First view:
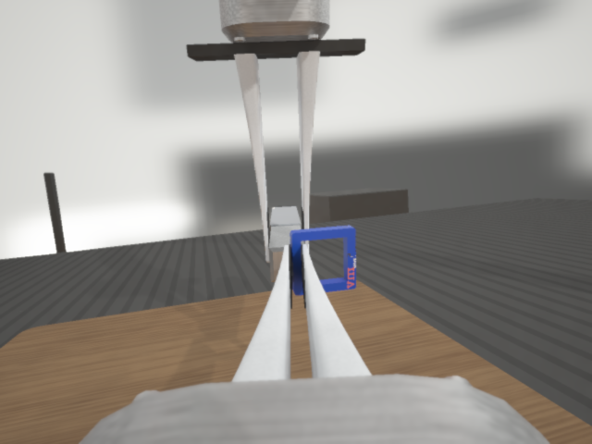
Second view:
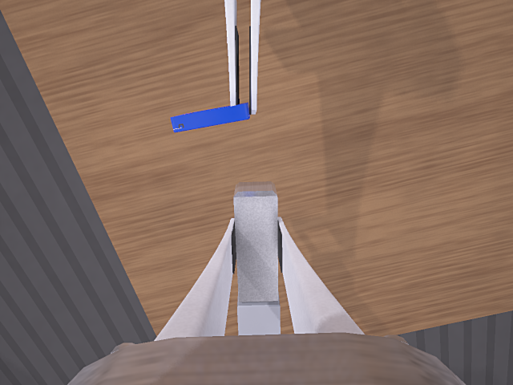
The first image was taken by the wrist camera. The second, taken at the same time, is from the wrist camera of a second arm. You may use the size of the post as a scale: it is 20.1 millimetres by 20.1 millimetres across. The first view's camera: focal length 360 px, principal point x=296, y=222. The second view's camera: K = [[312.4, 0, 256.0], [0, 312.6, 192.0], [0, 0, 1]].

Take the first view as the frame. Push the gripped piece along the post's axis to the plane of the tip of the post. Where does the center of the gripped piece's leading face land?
x=315, y=241
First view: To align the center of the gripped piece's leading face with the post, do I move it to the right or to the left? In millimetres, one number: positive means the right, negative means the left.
-17.4
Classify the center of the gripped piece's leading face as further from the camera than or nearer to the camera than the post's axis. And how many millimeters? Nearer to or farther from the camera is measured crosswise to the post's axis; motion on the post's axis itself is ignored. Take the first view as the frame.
nearer, 10.3 mm
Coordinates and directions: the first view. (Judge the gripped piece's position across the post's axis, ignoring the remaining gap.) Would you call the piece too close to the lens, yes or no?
Yes
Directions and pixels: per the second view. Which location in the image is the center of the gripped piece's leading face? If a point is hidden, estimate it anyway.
x=215, y=123
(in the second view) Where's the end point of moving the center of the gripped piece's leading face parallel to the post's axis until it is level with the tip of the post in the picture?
x=220, y=195
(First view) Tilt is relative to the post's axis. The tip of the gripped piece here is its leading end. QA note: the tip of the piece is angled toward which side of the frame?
Left
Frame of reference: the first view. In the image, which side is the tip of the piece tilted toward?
Left
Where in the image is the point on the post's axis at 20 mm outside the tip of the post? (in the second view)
x=254, y=145
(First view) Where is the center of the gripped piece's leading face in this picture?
x=321, y=258
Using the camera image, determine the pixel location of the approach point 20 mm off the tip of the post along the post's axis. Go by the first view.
x=288, y=277
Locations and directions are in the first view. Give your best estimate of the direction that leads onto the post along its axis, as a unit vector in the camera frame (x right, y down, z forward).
[-0.04, -0.20, 0.98]
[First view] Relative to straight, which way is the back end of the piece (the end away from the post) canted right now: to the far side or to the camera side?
Far side
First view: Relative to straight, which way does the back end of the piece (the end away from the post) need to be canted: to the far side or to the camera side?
Camera side
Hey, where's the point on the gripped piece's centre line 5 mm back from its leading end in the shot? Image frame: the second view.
x=213, y=110
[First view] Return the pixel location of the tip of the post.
x=287, y=265
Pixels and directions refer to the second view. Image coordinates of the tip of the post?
x=255, y=186
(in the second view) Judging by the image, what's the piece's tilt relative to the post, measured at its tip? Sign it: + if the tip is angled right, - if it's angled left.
8°
